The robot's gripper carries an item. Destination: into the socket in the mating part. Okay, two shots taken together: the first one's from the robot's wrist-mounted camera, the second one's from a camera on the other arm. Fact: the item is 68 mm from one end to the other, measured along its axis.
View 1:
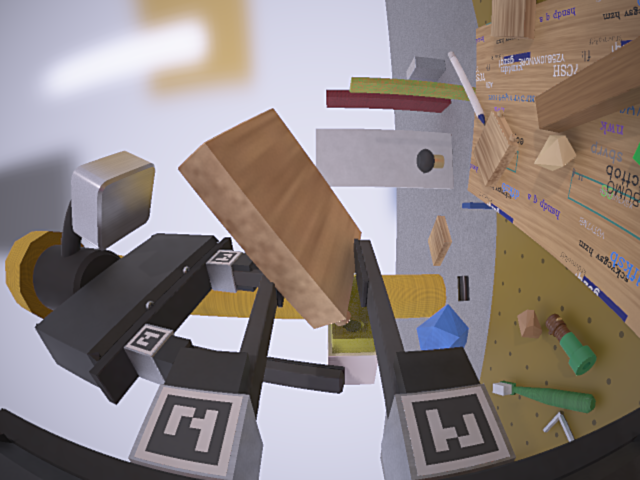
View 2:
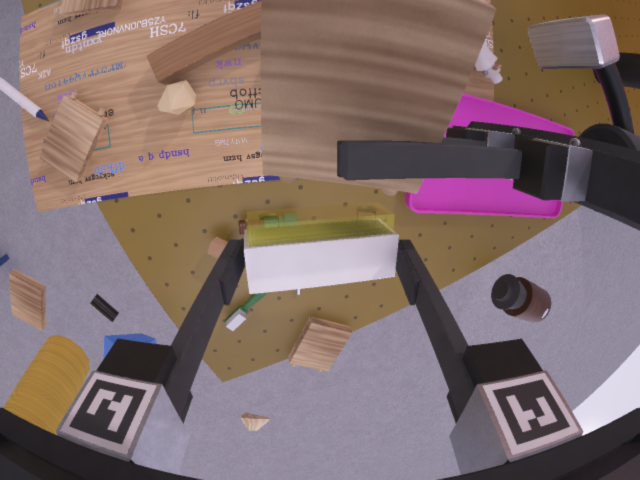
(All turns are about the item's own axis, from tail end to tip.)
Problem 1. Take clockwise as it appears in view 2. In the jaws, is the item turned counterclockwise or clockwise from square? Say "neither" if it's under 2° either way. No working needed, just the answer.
Clockwise
